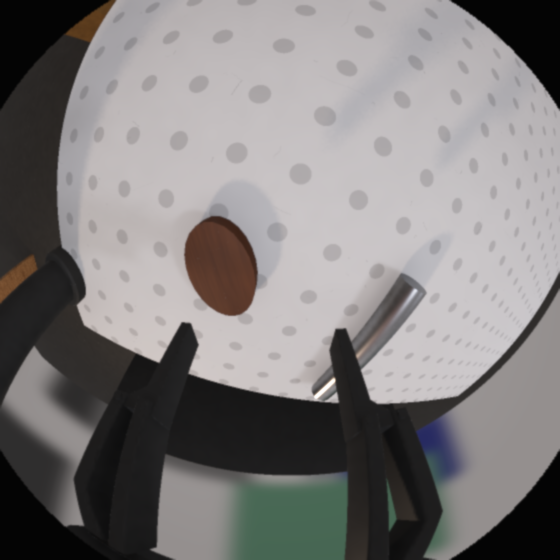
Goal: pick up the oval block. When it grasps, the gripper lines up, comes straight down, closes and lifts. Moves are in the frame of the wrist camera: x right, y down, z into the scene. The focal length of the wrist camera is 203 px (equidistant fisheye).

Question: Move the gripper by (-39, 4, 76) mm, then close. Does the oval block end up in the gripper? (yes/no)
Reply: no

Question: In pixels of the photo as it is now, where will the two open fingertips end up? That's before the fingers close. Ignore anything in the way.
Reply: (190, 317) and (271, 321)

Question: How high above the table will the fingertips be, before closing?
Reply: 14 mm
